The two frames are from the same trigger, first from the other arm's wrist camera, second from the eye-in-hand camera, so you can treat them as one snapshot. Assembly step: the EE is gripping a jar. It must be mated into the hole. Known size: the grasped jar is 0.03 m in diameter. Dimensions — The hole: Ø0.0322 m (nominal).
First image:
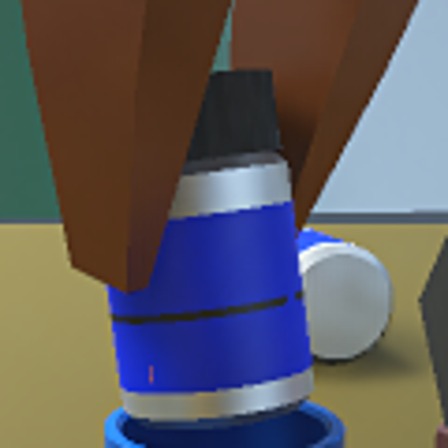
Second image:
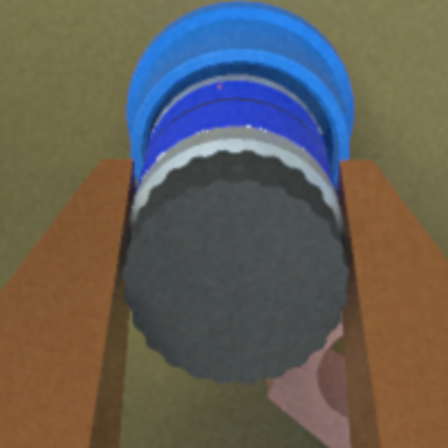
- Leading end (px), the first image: (219, 409)
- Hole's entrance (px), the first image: (222, 422)
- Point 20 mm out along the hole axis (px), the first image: (222, 298)
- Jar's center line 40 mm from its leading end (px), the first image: (187, 156)
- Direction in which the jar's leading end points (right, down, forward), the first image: [0.14, 0.99, 0.09]
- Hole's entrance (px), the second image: (239, 152)
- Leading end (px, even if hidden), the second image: (236, 158)
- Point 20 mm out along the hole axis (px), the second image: (239, 211)
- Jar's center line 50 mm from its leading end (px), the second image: (235, 282)
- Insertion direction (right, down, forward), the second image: [0.03, -0.49, 0.87]
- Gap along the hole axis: 2 mm
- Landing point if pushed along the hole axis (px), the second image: (236, 152)
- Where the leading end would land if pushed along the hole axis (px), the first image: (219, 423)
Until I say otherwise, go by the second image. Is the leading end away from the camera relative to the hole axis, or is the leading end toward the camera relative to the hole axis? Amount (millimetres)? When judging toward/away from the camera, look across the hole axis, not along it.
0 mm
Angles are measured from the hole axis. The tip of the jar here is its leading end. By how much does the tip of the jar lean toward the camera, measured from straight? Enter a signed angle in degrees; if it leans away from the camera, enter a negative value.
-9°
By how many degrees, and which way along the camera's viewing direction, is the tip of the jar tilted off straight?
9° away from the camera
